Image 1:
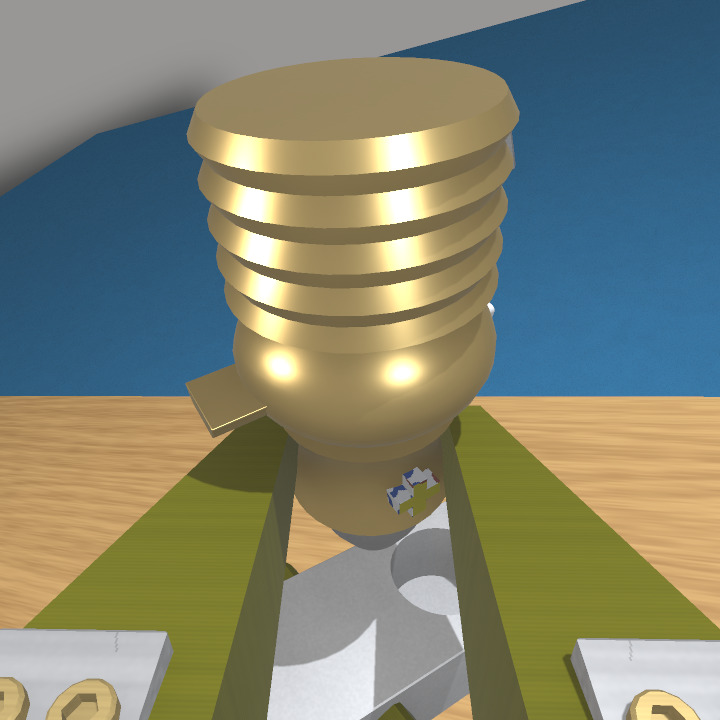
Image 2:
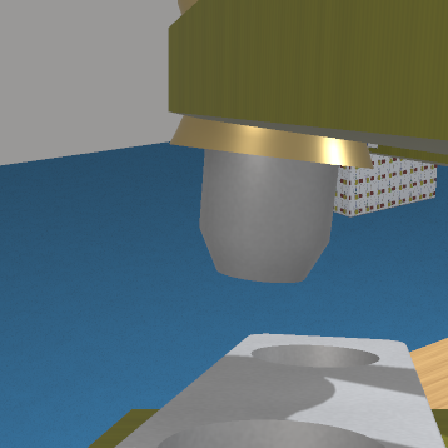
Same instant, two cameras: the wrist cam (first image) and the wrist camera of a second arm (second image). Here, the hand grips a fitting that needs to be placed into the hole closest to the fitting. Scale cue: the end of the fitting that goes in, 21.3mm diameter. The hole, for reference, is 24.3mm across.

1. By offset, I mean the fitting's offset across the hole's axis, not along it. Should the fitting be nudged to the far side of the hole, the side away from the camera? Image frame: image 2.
Yes
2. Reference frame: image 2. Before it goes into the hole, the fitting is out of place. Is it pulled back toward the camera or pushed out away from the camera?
Pulled back
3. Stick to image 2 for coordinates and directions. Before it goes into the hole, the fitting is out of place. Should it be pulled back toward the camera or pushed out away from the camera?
Pushed out
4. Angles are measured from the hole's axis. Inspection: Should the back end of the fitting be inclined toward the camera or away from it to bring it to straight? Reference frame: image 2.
The back end should be inclined 6° away from the camera.
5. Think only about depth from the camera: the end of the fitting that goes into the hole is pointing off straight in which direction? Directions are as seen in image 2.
Away from the camera
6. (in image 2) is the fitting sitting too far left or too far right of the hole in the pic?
too far left
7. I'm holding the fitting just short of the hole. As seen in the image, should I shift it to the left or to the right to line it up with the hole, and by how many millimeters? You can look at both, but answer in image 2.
To the right, 10 mm
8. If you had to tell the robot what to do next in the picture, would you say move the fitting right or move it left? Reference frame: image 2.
I'd say move it right.
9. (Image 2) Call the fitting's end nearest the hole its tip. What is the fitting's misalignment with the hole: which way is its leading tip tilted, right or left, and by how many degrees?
Left, 4 degrees
